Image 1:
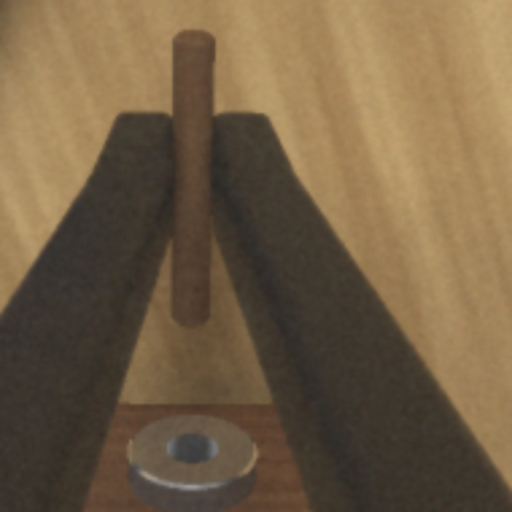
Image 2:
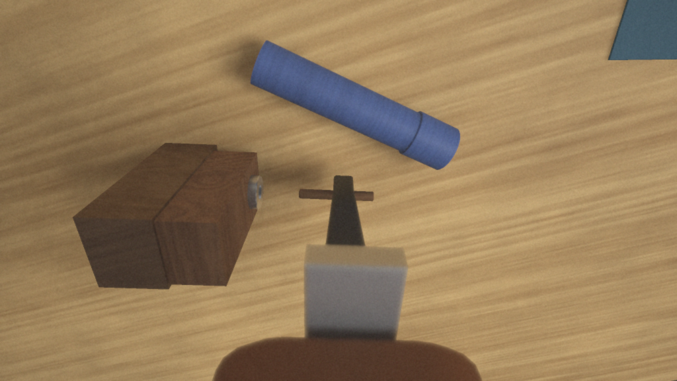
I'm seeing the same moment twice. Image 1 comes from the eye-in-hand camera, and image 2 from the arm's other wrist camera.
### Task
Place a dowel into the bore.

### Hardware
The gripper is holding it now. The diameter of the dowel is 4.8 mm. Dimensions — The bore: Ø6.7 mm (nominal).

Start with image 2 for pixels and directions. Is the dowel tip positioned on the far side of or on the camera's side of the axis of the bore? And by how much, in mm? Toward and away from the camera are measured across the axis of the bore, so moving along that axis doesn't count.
1 mm to the camera's side
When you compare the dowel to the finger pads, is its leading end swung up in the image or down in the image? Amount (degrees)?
0°
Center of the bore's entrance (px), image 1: (192, 448)
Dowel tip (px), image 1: (190, 319)
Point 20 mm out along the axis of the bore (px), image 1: (193, 311)
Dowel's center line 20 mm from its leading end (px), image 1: (192, 170)
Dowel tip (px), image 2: (299, 193)
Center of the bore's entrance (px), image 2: (260, 192)
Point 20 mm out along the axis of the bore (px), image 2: (300, 193)
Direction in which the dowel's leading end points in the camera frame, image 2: [-1.00, -0.04, -0.02]
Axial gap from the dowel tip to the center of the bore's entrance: 19 mm
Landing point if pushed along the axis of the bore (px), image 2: (259, 192)
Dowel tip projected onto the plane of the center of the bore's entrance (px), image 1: (189, 451)
